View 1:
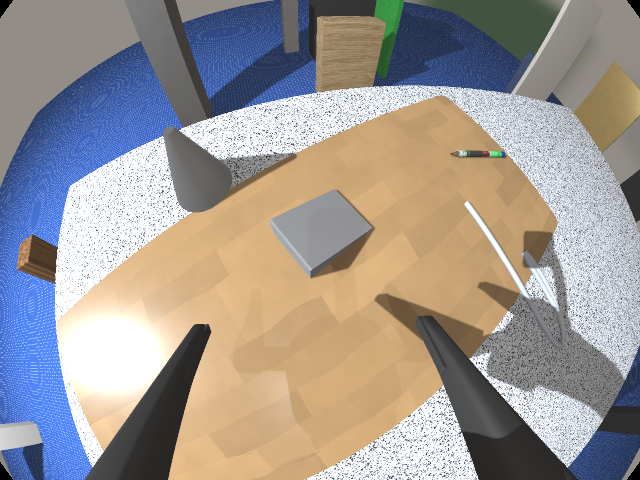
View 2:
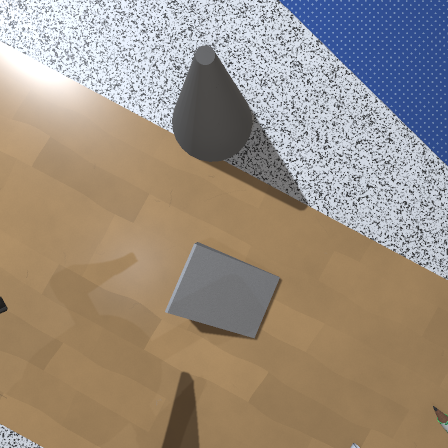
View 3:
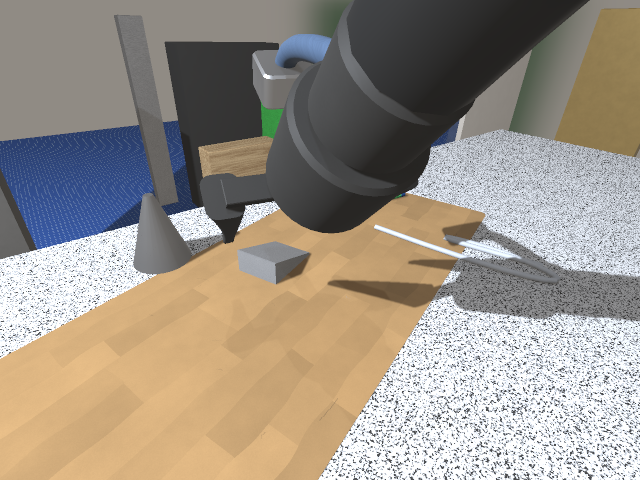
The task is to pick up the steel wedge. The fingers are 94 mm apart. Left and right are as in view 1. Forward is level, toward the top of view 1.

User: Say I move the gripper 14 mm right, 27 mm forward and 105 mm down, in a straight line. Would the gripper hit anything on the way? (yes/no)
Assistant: yes

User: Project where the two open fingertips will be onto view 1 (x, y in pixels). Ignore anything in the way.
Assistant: [275, 298] and [380, 294]

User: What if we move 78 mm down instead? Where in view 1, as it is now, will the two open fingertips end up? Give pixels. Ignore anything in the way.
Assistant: [251, 328] and [374, 324]

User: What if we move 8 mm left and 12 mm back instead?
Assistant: [194, 351] and [401, 348]

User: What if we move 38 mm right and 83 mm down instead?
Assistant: [301, 330] and [417, 321]

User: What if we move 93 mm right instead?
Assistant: [413, 329] and [539, 300]
